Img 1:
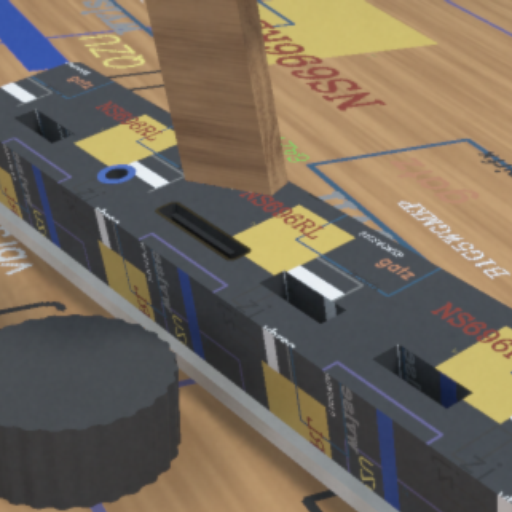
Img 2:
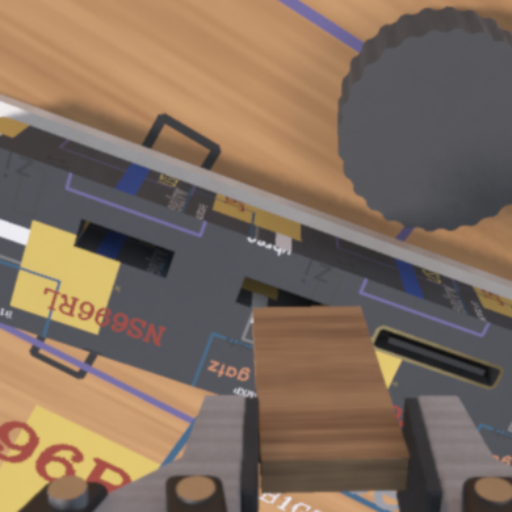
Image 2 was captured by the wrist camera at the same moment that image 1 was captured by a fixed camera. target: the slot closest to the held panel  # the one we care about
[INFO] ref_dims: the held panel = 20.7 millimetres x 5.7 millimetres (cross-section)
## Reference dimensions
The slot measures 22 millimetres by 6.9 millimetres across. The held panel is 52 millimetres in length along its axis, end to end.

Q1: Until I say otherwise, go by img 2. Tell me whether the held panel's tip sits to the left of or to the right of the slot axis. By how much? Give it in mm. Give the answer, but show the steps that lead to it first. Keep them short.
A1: Leading end at [306, 319], slot at [284, 304]
Gap along the axis ≈ 32.3 mm
Pushed straight in, it lands at [303, 262]
Its miss has a component of 19.6 px right
Scale that way ≈ 4.37 px/mm
Offset = 19.6 / 4.37 = 4.5 mm
Answer: 4.5 mm right

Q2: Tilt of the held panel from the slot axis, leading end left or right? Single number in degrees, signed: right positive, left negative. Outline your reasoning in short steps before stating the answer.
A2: Leading end at [306, 319]
50 mm back along its center line: [334, 469]
If it were straight, that would be at [313, 463]
The difference has a component of 20.9 px right
At about 7.09 px/mm, that's 20.9 / 7.09 = 2.9 mm
Its tail end leans asin(2.9 / 50) = 3° that way, so its leading end points left
Answer: -3

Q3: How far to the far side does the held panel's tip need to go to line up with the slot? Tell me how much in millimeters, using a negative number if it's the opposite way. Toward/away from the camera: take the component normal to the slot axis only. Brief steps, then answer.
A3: Img 2: leading end at [306, 319], slot at [284, 304]
Img 1: leading end at [236, 181], slot at [301, 296]
Let g be the gap along the axis, d the offset away from img 2's camera, and s the offset to the right in img 2
s ≈ 4.5 mm
In img 2 it looks 2.9 mm out along the axis: 0.39 g + 0.92 d - 0.03 s = 2.9
In img 1 it looks 23.5 mm out along the axis: 0.83 g + 0.46 d + 0.32 s = 23.5
Solving: g = 32.4 mm, d = -10.4 mm
Answer: 10.4

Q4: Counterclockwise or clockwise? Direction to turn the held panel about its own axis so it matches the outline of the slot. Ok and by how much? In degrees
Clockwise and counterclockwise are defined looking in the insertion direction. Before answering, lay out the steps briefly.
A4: Across its leading end, its midline runs from [252, 320] to [359, 319]
Matched to the slot, that would run from [255, 303] to [355, 335]
So it's rolled about 20° counterclockwise
Answer: 20° clockwise

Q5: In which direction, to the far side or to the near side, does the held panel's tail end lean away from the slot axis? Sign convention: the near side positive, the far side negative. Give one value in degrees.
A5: -1

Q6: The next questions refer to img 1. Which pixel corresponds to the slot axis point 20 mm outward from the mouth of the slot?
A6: [291, 215]

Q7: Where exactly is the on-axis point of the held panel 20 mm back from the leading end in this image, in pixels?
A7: [217, 84]

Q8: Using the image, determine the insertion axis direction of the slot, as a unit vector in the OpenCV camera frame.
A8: [0.07, 0.78, 0.62]

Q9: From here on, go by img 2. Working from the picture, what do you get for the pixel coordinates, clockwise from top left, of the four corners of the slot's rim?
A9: [245, 276], [334, 307], [323, 332], [235, 302]

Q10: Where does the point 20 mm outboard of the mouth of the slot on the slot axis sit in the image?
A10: [284, 341]

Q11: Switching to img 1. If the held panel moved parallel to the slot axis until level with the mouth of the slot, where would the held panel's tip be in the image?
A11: [258, 317]

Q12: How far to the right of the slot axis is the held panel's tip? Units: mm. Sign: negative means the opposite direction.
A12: -9.8

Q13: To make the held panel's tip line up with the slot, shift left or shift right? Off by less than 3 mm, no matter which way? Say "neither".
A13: right
